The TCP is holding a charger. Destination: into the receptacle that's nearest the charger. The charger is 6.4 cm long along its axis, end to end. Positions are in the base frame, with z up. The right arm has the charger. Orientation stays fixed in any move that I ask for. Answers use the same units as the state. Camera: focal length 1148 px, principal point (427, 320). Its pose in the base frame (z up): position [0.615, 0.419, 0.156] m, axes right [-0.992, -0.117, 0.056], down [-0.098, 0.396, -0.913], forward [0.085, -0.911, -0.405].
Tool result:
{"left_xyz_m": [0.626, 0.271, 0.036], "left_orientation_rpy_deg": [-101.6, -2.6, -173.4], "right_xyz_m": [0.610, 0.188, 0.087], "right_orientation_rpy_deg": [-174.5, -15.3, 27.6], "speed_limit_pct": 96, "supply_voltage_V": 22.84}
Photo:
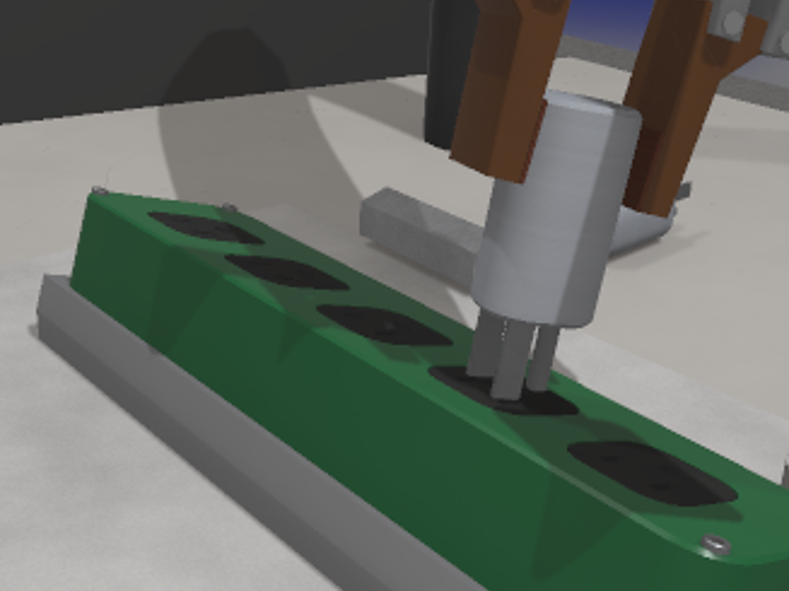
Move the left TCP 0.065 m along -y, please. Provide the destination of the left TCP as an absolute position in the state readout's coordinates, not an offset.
[0.626, 0.206, 0.036]
